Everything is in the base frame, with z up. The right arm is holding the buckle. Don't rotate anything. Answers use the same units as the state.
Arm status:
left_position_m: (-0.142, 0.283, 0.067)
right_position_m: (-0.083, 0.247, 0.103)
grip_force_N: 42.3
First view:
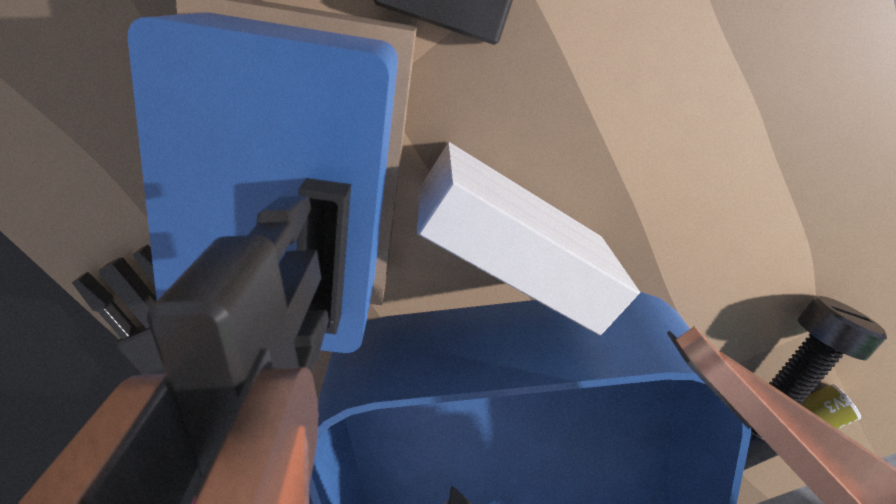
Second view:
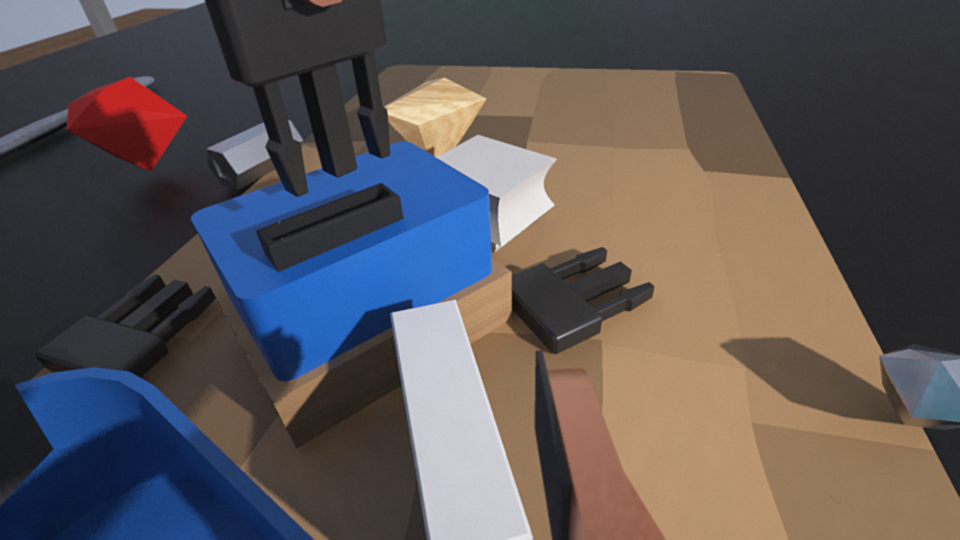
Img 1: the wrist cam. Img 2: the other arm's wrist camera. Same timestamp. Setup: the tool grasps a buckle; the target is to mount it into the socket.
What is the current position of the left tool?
(-0.142, 0.283, 0.067)
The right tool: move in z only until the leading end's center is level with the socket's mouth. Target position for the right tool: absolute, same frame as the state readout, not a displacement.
(-0.083, 0.247, 0.094)
